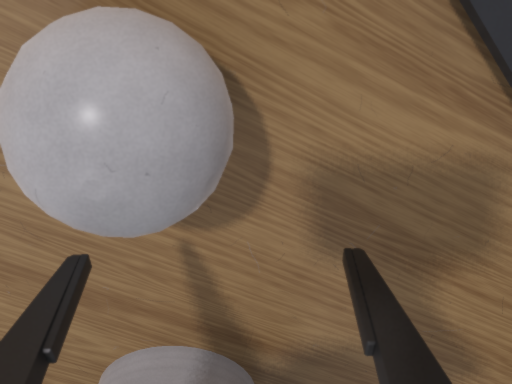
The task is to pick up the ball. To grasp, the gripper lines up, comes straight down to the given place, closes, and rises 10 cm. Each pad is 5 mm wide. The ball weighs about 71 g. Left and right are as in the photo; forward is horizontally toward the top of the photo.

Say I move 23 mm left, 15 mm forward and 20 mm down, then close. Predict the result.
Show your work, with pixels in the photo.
Open fingertips: (16, 172) and (255, 166)
Their height above the table: 35 mm
Way in: clear.
The fingers overlap it by 24 mm from their tips.
Width at the pads: 55 mm
Once gripped, the pads press on it about 20° from head-on.
Weight: about 71 g
Center of mass: (122, 126), 11 mm horizontally from the middle of where it's gripped
The pads can hold that.
Answer: It's held firmly, and lifts cleanly.

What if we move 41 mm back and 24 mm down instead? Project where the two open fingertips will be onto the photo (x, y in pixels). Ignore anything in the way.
(131, 295) and (319, 291)

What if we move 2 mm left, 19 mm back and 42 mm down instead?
(127, 216) and (313, 212)

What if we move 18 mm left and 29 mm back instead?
(51, 331) and (273, 326)

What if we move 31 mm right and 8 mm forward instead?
(204, 234) and (464, 228)

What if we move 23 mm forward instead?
(71, 189) and (352, 183)

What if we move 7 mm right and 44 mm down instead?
(145, 170) and (341, 166)

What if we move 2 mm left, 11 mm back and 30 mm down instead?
(114, 222) and (316, 217)
